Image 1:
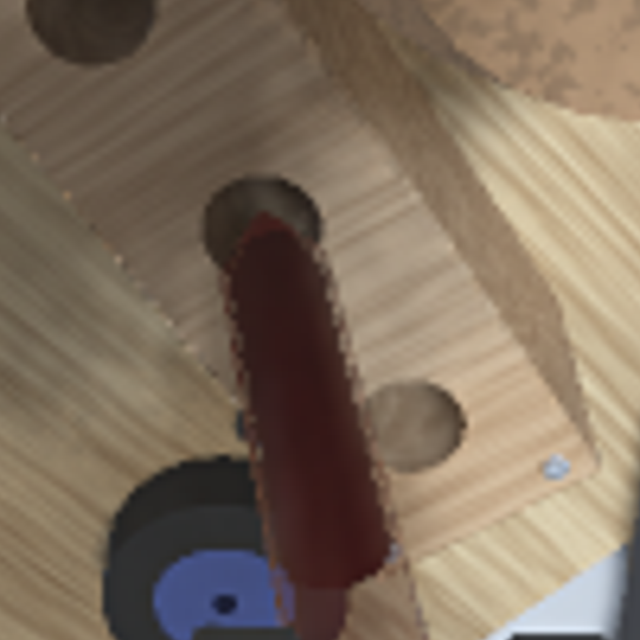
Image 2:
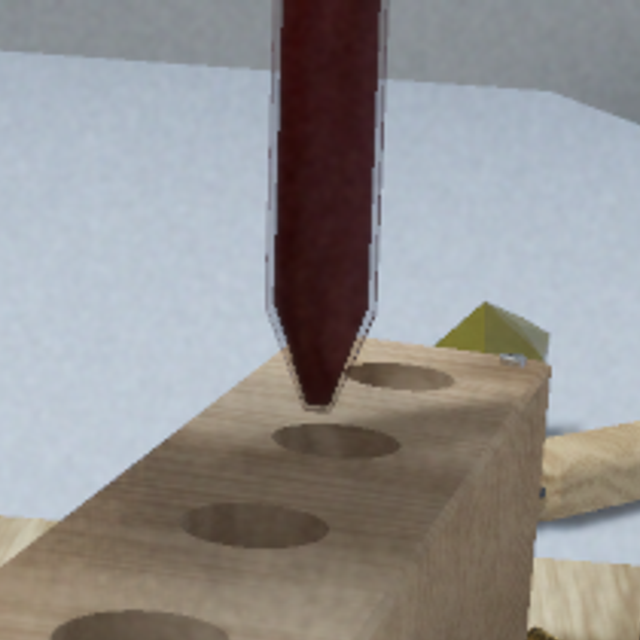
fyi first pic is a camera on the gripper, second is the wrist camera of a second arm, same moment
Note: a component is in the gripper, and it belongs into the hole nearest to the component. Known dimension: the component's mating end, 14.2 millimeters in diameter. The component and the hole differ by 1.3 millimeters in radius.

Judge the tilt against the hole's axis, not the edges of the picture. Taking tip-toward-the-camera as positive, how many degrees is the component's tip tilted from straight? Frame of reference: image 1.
6 degrees
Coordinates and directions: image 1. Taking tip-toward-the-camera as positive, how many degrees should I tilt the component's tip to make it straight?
-6 degrees
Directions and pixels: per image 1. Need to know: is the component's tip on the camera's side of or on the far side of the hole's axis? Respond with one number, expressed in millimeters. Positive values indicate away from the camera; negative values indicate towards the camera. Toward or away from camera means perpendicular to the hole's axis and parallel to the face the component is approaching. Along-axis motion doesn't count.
-3
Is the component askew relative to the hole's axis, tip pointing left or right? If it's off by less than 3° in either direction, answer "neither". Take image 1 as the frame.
left
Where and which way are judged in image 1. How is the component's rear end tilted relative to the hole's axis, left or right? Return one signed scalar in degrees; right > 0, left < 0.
8
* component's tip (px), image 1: (264, 223)
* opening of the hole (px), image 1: (261, 229)
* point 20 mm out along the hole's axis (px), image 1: (258, 302)
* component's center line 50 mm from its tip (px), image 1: (318, 472)
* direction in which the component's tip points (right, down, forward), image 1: [-0.17, -0.74, 0.65]
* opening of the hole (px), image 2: (336, 440)
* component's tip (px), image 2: (317, 411)
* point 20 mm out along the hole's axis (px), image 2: (344, 288)
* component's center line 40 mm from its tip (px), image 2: (328, 89)
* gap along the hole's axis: 4 mm
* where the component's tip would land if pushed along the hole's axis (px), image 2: (315, 443)
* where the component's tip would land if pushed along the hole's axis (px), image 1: (264, 208)
